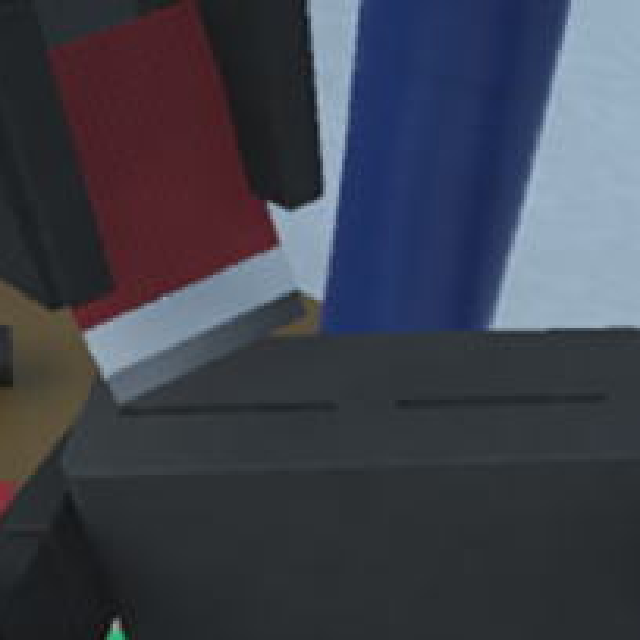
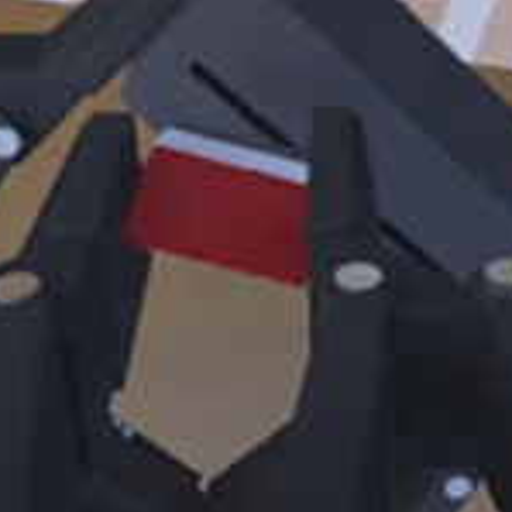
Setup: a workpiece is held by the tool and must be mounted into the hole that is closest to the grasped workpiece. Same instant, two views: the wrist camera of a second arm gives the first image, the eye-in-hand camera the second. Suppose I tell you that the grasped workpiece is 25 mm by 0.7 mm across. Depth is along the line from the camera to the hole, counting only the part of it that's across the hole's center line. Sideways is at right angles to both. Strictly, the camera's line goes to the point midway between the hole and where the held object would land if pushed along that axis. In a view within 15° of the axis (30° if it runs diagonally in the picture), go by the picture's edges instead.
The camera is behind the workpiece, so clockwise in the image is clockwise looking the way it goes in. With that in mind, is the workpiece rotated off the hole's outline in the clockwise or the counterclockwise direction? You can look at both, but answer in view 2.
It's rotated off in the counterclockwise direction.
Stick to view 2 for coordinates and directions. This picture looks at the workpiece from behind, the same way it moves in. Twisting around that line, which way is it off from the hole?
Counterclockwise.
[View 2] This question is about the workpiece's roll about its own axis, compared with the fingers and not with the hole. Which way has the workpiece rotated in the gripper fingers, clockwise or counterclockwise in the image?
Clockwise
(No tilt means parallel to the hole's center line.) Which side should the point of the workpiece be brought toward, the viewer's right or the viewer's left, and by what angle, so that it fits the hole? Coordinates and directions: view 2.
The viewer's left, 7.4°
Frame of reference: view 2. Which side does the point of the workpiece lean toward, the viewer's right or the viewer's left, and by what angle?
The viewer's right, 7.4°
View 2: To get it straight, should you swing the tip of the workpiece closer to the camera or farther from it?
closer
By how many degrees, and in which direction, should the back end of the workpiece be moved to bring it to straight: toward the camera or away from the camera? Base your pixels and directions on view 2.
5.8°, away from the camera
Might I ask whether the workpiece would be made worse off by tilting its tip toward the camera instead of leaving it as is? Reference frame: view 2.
No
